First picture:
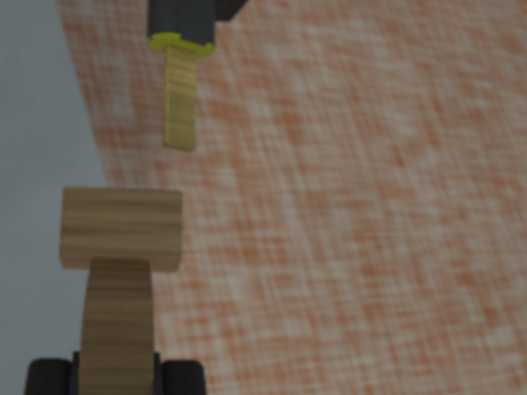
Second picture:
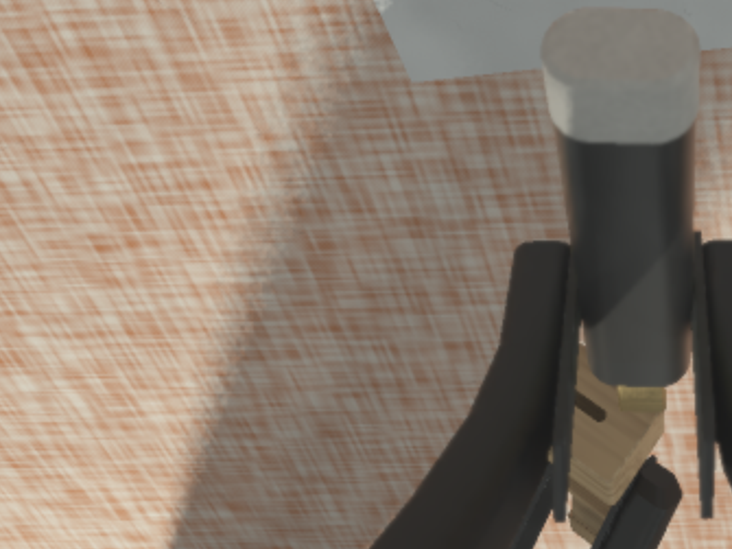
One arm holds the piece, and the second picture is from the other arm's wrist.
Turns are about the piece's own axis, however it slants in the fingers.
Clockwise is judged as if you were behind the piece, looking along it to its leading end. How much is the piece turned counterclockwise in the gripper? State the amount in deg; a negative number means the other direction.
0
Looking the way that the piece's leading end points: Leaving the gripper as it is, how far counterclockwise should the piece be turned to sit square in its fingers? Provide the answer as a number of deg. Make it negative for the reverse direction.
0
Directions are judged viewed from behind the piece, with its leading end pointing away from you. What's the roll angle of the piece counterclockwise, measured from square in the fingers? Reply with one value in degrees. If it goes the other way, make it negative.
0
